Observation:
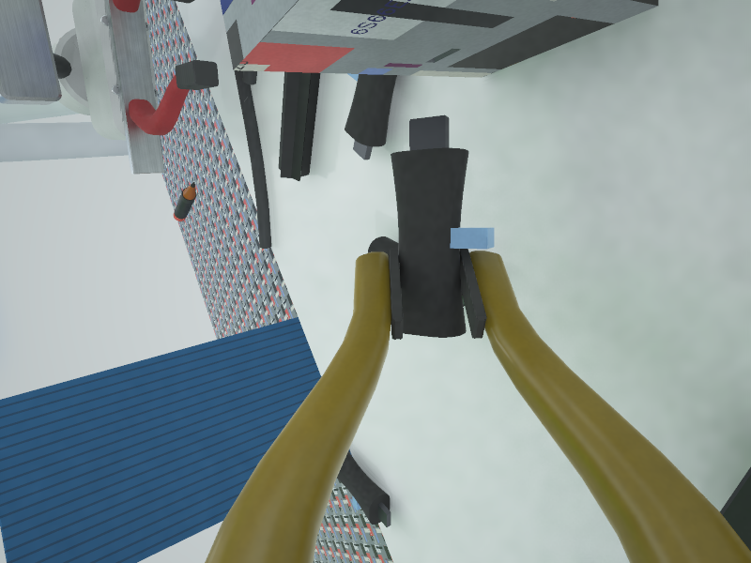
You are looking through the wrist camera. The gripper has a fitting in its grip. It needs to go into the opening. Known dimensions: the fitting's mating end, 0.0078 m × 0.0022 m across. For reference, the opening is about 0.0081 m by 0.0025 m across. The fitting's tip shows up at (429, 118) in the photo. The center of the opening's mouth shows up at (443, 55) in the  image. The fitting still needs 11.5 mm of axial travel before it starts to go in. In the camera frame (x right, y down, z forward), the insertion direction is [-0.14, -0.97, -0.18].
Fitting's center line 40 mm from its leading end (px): (428, 310)
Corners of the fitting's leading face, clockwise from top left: (409, 119), (445, 114), (449, 117), (413, 121)
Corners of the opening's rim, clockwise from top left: (425, 62), (452, 48), (461, 49), (434, 62)
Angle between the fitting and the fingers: 58°
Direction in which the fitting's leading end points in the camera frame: [-0.01, -0.99, -0.14]
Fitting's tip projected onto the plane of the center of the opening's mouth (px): (422, 58)
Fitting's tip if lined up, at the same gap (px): (449, 115)
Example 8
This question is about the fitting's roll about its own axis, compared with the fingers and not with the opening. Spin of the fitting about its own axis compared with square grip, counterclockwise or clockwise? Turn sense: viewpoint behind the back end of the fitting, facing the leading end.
Counterclockwise
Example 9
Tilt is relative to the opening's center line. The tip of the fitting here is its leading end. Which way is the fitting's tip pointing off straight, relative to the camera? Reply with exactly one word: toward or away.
away
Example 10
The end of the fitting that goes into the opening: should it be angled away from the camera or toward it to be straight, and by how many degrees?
Toward the camera, 4°
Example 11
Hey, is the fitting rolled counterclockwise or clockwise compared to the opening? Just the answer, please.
Clockwise
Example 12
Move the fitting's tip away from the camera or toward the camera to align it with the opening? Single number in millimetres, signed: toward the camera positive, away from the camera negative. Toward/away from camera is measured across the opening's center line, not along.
-1
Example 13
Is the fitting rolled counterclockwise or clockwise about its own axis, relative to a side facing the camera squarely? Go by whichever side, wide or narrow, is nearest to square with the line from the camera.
Counterclockwise
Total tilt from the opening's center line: 8°
